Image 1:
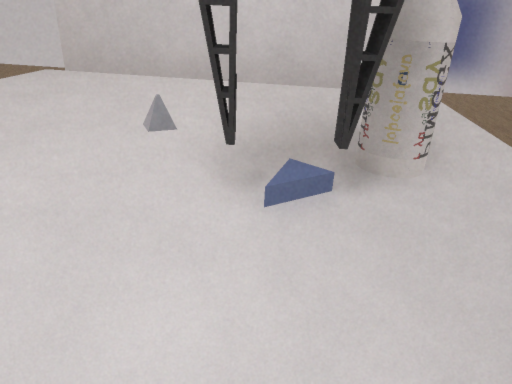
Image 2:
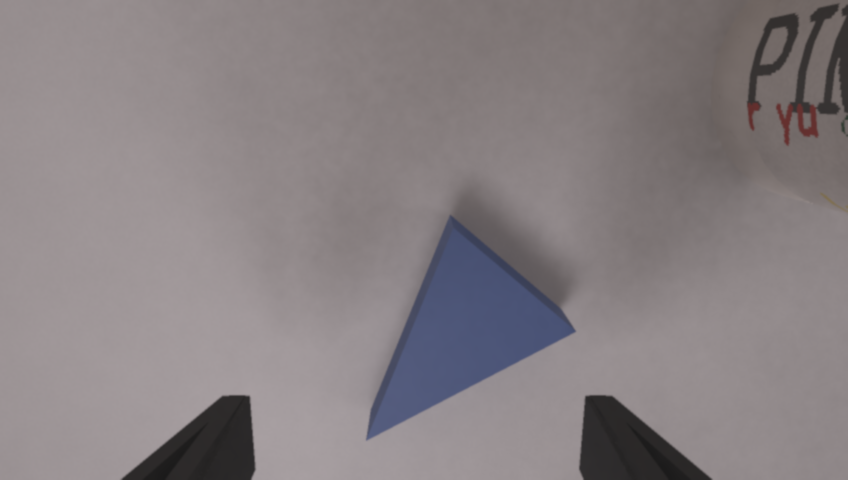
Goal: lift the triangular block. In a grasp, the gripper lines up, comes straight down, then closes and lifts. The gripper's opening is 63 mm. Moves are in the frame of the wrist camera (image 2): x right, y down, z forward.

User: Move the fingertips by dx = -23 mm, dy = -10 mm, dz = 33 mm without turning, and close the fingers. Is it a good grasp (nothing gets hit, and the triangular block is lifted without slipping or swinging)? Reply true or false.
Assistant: false

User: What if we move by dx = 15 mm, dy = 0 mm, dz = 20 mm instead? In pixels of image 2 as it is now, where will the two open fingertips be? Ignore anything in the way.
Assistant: (345, 403) and (623, 403)
